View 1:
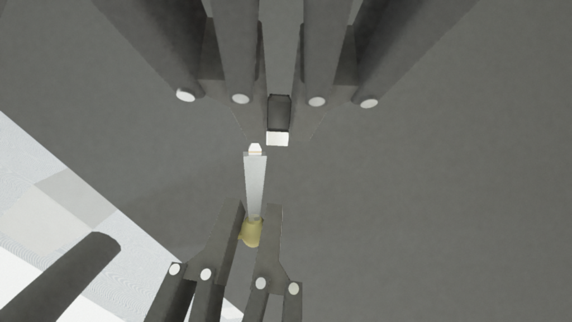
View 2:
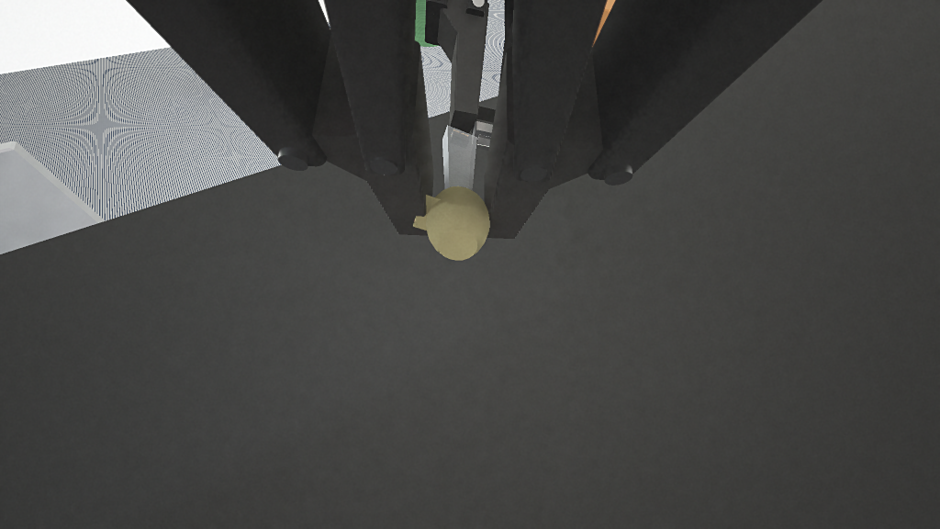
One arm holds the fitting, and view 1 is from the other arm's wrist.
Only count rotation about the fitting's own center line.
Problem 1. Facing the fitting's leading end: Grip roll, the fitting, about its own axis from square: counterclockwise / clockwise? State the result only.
Counterclockwise
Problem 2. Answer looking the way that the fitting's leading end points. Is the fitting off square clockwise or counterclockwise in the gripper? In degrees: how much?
Clockwise, 19°
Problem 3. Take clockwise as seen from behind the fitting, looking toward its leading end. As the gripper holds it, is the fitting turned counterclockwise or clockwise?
Clockwise
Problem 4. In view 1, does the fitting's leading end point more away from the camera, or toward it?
Toward
